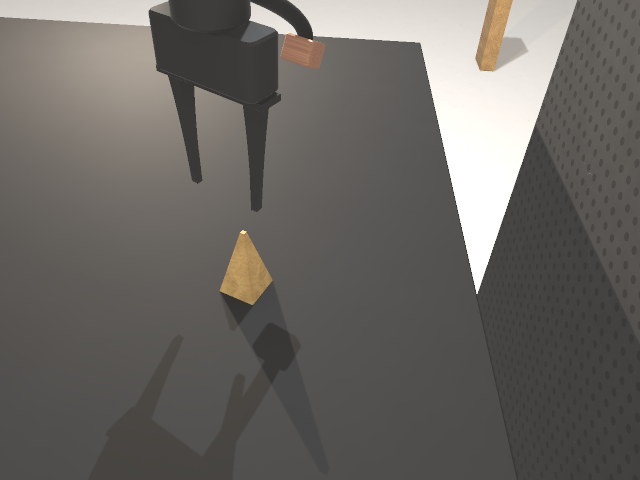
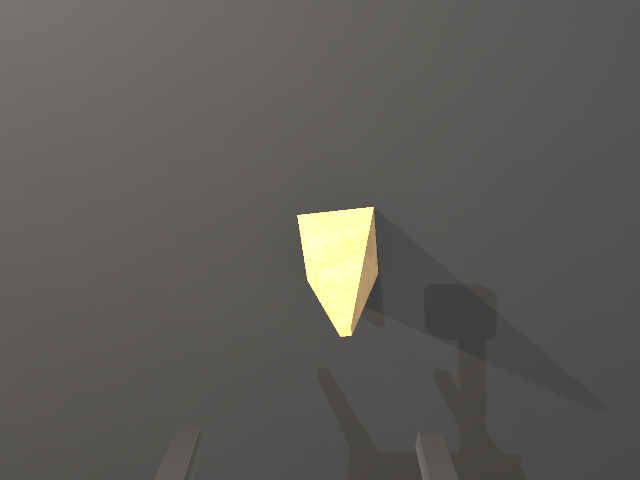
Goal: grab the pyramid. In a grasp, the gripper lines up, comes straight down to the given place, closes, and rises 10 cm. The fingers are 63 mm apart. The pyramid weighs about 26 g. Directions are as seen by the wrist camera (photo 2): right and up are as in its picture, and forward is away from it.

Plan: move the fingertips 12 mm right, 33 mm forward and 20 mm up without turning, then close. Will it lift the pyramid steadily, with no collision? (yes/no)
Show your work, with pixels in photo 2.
Open fingertips: (259, 341) and (428, 344)
Their height above the table: 77 mm
Way in: clear.
Between the pads: nothing. They close 3 mm short of it.
Answer: no
